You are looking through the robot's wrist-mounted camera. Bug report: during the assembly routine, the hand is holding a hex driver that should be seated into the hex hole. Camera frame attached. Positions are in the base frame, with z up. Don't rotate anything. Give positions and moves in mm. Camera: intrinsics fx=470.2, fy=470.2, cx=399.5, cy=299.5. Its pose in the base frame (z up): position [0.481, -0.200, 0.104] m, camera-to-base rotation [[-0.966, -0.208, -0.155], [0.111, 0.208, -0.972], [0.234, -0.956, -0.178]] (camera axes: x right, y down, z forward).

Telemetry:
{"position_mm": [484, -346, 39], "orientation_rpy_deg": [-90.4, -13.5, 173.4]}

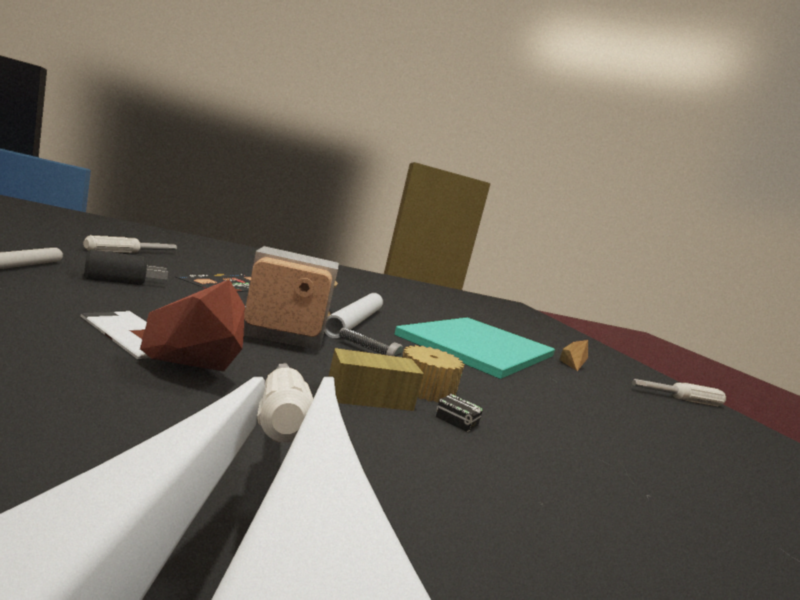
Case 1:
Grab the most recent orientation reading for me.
[-90.4, -13.5, 173.4]
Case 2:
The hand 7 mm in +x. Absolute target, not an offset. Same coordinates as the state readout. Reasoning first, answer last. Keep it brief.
Now at [484, -346, 39]
Move by [7, 0, 0]
x: 484 + 7 = 491
y: -346 + 0 = -346
z: 39 + 0 = 39
So: [491, -346, 39]
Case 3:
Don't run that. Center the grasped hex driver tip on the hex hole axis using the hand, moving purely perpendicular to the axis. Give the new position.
[486, -346, 62]
